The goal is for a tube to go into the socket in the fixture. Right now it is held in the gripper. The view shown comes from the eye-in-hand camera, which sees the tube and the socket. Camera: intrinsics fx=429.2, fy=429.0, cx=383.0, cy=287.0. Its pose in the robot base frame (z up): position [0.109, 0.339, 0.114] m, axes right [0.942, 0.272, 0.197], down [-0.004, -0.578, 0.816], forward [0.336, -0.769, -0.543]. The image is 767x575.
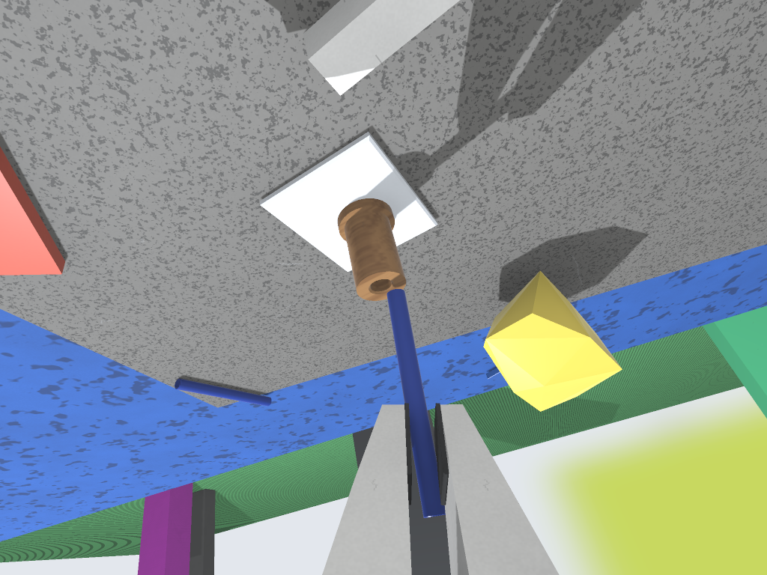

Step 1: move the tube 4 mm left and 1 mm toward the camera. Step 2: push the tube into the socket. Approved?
No. Tilt the tube's rear end 3.9° right and 3.4° toward the camera, pivoting on its leading end. Then make that move, and guide it straight in.
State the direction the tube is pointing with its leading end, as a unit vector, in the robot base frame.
[0.04, 0.08, -1.00]
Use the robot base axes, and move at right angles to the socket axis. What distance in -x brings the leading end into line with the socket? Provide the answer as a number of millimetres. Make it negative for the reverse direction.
4
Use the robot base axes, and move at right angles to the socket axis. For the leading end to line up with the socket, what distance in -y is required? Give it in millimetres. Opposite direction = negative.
1
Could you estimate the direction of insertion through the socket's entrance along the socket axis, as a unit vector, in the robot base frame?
[0.00, 0.00, -1.00]
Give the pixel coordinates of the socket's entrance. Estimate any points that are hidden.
(381, 286)
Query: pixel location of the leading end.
(395, 293)
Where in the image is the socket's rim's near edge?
(379, 280)
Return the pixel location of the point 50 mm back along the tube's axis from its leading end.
(423, 450)
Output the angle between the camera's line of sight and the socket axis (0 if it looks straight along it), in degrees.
57.0°
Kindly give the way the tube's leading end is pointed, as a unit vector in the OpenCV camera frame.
[-0.14, -0.86, 0.49]
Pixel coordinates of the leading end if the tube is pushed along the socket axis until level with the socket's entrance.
(393, 285)
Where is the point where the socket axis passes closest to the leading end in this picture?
(383, 295)
